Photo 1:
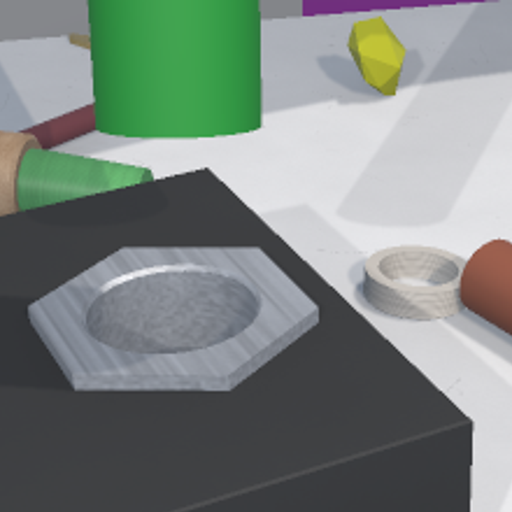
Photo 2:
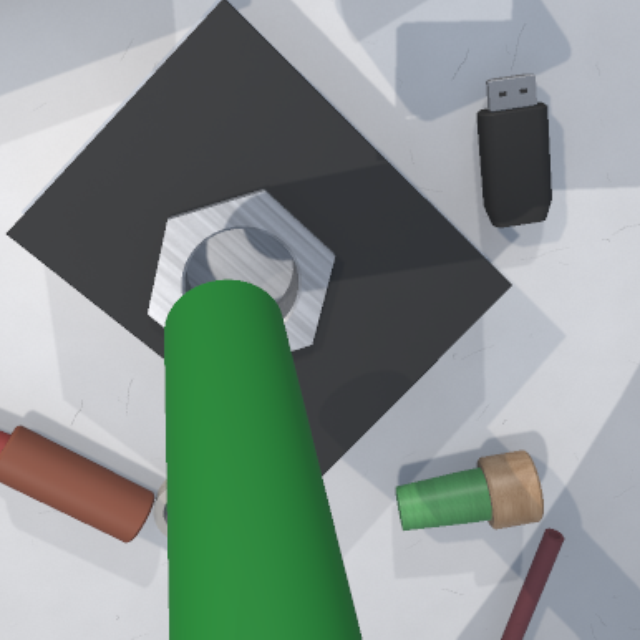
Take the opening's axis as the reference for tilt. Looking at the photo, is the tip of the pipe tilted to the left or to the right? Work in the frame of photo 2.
To the left.
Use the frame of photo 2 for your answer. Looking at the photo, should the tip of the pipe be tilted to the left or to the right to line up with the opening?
To the right.
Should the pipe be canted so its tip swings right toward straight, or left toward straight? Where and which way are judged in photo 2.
Right
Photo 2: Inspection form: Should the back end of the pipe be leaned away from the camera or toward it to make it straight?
The back end should be leaned 15° toward the camera.
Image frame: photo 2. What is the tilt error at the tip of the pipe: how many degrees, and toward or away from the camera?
15° toward the camera
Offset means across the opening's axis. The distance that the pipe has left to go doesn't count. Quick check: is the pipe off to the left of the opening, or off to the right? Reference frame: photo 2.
It's off to the left.
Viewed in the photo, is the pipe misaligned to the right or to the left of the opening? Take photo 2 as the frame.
Left
